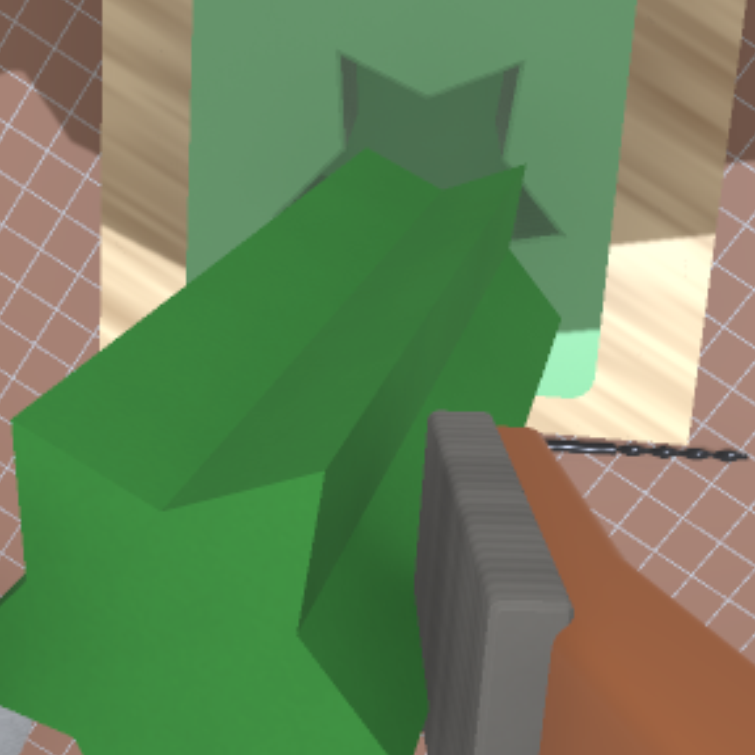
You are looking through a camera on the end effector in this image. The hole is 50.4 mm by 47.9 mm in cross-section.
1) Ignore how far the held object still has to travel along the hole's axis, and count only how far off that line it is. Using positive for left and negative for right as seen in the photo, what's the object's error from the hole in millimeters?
-3.2 mm
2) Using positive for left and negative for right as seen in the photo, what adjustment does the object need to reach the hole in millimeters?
+3.2 mm
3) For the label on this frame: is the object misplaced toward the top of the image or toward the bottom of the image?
Bottom
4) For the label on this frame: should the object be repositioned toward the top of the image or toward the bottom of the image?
Top
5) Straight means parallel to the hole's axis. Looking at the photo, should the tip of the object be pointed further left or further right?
It should be pointed further left.
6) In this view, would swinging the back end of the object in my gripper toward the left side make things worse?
Yes
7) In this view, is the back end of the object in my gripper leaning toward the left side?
Yes
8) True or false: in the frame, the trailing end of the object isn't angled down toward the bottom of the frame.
True
